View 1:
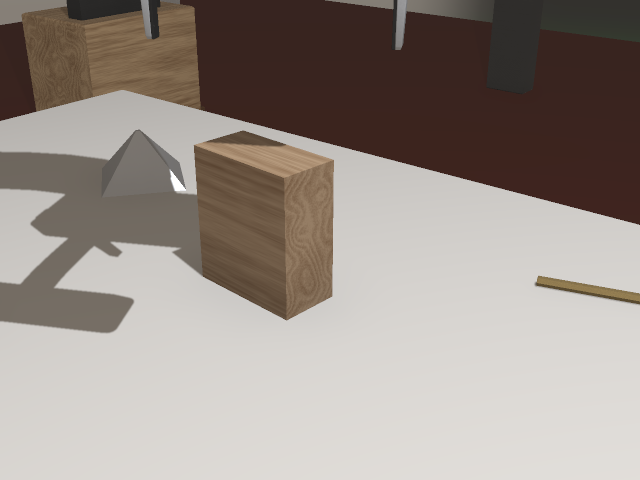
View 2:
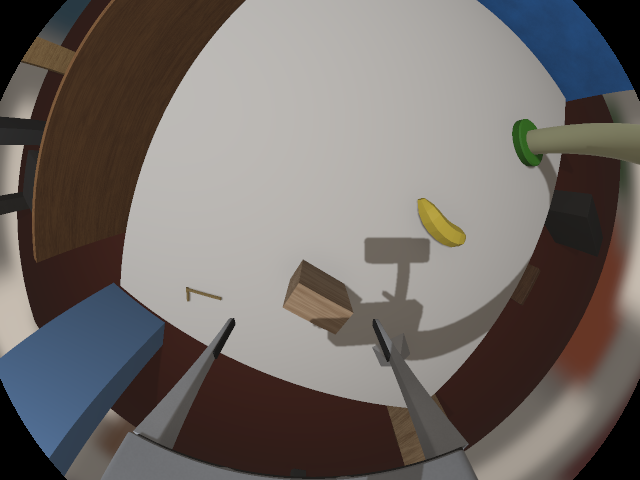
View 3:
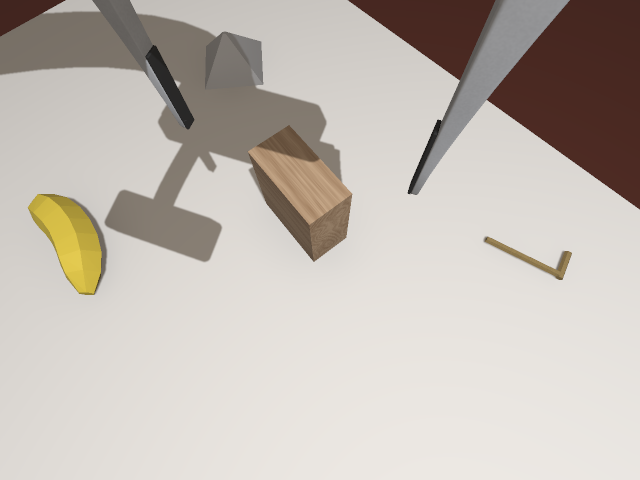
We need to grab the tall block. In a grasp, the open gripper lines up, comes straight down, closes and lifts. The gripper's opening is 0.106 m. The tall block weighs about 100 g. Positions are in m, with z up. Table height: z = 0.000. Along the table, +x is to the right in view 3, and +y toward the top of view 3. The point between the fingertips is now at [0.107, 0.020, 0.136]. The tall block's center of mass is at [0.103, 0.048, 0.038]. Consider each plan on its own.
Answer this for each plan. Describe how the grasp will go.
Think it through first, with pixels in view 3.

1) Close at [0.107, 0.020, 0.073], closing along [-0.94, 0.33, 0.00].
Open fingertips: [226, 188] and [386, 238]
Their height above the table: 0.073 m
Way in: clear.
The fingers overlap it by 0.003 m from their tips.
They meet a corner or a slope.
That's too steep for friction to hold.
Answer: It slips out as the fingers close.

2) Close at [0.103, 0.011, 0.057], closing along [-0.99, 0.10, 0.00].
Open fingertips: [220, 229] and [381, 244]
Their height above the table: 0.057 m
Way in: clear.
The fingers overlap it by 0.020 m from their tips.
They meet a corner or a slope.
That's too steep for friction to hold.
Answer: It slips out as the fingers close.

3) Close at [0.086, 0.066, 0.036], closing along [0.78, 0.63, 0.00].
Open fingertips: [223, 220] and [334, 142]
Their height above the table: 0.036 m
Way in: clear.
The fingers overlap it by 0.041 m from their tips.
Width at the pads: 0.032 m
Once gripped, the pads press on it head-on.
Weight: about 100 g
Center of mass: [302, 199], 0.025 m horizontally from the middle of where it's gripped
The pads can hold that.
Answer: It's held firmly, and lifts cleanly.
